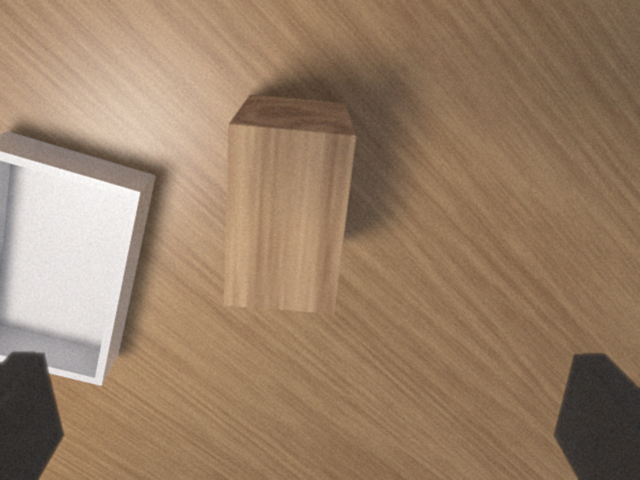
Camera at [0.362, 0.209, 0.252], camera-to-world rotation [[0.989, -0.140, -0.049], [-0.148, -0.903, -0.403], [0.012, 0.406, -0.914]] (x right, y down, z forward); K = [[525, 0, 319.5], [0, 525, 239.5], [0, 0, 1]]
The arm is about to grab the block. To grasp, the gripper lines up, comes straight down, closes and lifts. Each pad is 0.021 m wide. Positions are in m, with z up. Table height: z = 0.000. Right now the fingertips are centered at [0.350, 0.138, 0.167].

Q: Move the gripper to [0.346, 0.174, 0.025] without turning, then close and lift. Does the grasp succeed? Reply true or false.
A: true

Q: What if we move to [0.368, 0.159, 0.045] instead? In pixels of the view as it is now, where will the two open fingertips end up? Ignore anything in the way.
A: [216, 139] and [475, 142]

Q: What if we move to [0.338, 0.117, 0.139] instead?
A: [84, 388] and [466, 389]

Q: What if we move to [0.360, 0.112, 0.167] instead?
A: [138, 479] and [602, 478]

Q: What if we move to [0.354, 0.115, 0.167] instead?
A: [108, 473] and [576, 472]

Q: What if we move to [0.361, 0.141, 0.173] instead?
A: [89, 391] and [630, 392]
